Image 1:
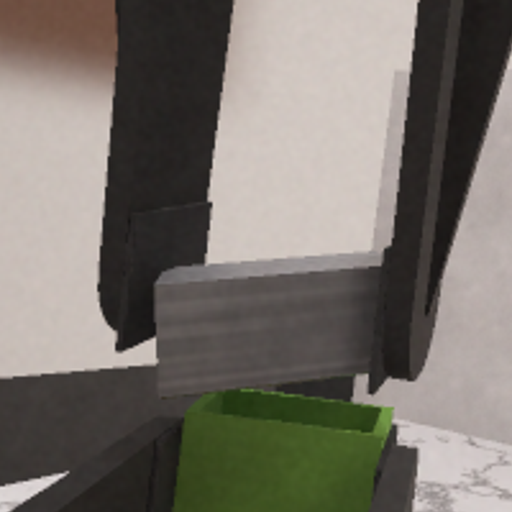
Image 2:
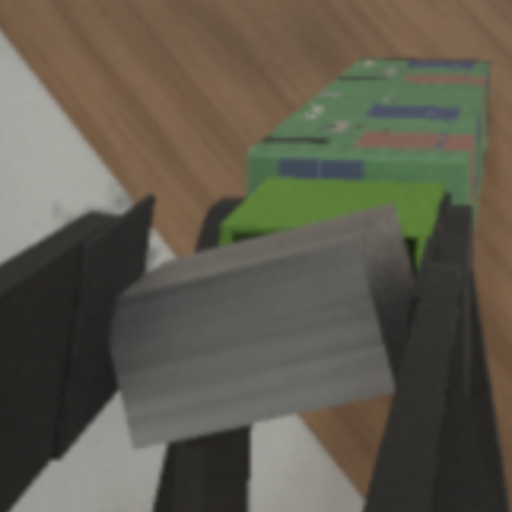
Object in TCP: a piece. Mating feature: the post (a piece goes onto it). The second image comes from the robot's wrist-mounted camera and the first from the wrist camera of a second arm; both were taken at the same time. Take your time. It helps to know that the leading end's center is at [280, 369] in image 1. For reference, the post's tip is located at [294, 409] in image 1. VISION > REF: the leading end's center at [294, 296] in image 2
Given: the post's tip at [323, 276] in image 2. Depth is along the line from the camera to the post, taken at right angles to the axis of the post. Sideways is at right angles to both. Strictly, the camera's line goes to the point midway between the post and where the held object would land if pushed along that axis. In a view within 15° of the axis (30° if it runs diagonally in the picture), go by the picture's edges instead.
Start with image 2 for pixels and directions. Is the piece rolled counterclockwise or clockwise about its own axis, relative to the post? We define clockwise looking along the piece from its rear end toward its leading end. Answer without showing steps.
counterclockwise
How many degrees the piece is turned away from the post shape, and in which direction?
17.6° counterclockwise
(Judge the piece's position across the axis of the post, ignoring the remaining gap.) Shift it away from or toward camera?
Toward
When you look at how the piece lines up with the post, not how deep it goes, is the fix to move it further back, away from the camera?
No
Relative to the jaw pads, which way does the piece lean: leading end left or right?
right
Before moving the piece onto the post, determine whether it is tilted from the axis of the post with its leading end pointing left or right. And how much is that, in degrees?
7.8° right
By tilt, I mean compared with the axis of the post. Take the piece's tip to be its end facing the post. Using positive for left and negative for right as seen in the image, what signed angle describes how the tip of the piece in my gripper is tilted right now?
-7.8°
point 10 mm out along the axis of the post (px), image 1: [303, 334]
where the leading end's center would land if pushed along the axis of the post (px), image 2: [304, 280]
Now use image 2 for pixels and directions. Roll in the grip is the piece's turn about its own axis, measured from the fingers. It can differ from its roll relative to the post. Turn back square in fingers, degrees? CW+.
+24.0°
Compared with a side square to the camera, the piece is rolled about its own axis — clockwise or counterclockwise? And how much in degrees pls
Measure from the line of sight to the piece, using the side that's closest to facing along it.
27.2° clockwise
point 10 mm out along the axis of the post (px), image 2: [305, 308]
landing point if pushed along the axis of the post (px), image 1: [276, 408]
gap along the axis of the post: 5.2 mm
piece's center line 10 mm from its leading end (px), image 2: [257, 331]
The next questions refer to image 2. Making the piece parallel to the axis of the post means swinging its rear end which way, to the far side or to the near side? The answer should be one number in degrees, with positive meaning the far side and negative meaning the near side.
-4.7
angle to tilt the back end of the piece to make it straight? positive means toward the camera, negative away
+4.7°
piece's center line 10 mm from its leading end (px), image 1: [277, 293]
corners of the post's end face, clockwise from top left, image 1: [185, 411], [215, 384], [393, 407], [383, 436]
